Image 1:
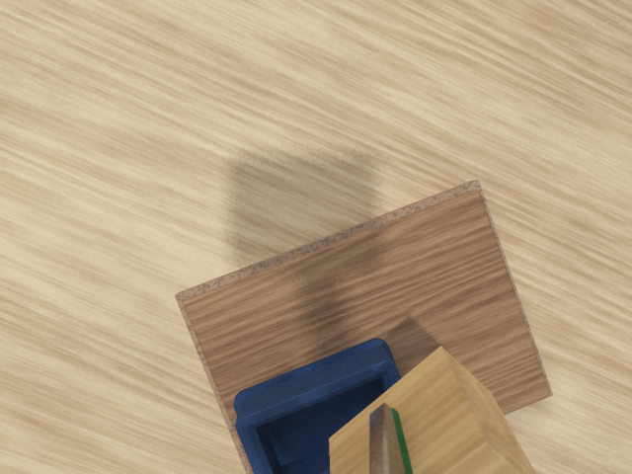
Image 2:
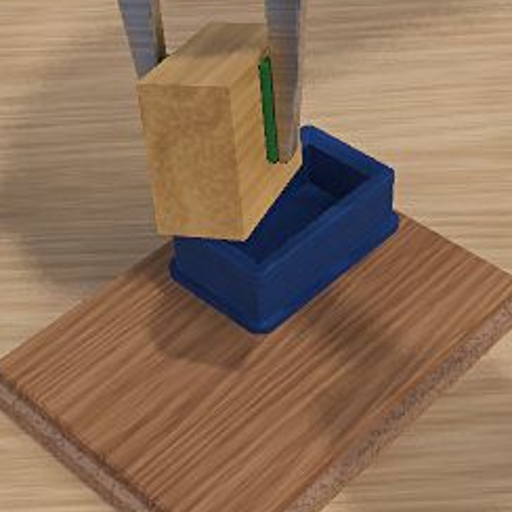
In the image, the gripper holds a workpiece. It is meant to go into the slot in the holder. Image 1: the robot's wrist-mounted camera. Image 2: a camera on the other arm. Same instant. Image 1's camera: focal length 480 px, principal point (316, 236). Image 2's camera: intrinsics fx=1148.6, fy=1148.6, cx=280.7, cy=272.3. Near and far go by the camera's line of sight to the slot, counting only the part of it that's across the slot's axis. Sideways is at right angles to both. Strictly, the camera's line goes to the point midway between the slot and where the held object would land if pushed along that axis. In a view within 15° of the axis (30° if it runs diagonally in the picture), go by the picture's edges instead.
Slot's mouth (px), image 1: (331, 436)
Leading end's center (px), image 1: (408, 414)
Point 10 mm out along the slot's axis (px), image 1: (335, 452)
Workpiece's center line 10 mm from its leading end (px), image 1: (415, 441)
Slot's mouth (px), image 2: (284, 193)
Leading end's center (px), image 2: (234, 197)
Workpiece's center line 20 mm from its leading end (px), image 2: (225, 115)
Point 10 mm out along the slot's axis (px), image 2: (284, 162)
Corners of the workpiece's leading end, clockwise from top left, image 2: (224, 160), (302, 164), (245, 241), (158, 234)
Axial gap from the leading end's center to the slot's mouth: 16.5 mm
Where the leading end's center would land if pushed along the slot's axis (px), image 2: (237, 250)
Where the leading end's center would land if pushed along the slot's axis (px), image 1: (393, 392)

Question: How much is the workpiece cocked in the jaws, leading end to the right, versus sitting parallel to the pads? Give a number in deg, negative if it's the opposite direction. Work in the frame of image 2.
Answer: 0

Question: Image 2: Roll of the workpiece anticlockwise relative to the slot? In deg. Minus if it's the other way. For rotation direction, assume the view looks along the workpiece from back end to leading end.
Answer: 26

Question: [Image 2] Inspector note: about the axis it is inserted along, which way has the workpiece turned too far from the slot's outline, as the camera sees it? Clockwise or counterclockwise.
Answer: counterclockwise

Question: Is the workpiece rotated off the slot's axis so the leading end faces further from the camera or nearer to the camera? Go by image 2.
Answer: Nearer

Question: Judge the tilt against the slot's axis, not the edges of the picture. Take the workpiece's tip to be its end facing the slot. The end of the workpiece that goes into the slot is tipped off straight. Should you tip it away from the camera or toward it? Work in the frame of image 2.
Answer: away

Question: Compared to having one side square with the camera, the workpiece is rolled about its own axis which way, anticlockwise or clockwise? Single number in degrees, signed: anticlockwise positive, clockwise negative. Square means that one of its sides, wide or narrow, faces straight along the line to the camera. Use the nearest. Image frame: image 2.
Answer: -23

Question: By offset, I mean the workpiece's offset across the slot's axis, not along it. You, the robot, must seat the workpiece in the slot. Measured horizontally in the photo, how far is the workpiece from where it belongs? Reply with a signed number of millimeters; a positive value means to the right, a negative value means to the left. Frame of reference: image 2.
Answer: -12.2 mm

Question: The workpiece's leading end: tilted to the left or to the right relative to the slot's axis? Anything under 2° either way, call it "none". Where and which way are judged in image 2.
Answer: Right

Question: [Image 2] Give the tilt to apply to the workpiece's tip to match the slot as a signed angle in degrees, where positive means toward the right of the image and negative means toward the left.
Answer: -3°

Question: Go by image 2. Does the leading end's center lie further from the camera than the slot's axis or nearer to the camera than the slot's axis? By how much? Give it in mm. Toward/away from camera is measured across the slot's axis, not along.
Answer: Nearer, 19.8 mm

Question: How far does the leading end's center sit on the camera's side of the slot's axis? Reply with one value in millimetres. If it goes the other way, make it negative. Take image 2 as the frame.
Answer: 19.8

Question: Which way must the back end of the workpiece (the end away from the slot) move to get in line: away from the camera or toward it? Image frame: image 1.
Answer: Toward it

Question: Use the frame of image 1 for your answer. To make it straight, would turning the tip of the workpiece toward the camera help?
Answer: No
